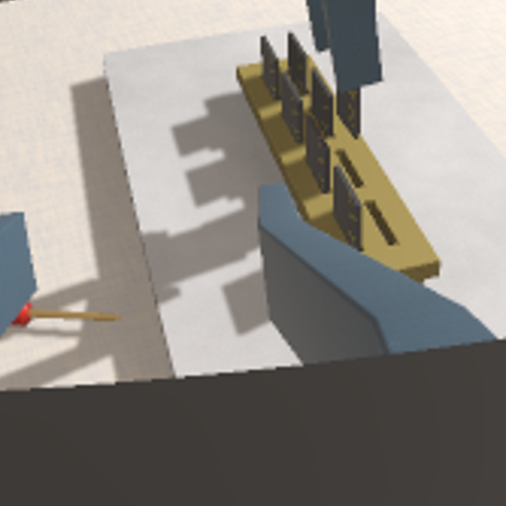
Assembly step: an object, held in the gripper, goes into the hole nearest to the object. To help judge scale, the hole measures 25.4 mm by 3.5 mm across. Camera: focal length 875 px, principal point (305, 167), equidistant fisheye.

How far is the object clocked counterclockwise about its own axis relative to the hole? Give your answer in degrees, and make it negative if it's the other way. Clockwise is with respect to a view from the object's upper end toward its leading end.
-3
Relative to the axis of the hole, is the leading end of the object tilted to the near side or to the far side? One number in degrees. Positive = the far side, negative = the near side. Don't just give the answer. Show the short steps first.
Leading end at (347, 126)
10 mm back along its center line: (348, 101)
If it were straight, that would be at (347, 103)
The difference has a component of 2.5 px to the far side
At about 1.42 px/mm, that's 2.5 / 1.42 = 1.8 mm
Its upper end leans asin(1.8 / 10) = 10° that way, so its leading end points to the near side
=> -10
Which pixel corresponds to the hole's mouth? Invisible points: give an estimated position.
(348, 167)
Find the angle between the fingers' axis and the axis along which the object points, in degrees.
16°
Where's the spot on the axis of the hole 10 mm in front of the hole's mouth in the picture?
(349, 146)
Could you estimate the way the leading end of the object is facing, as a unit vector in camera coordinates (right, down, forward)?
[-0.01, 0.90, 0.44]
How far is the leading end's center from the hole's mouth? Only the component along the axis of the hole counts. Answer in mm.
18.4 mm
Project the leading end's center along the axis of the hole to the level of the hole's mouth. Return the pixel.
(346, 166)
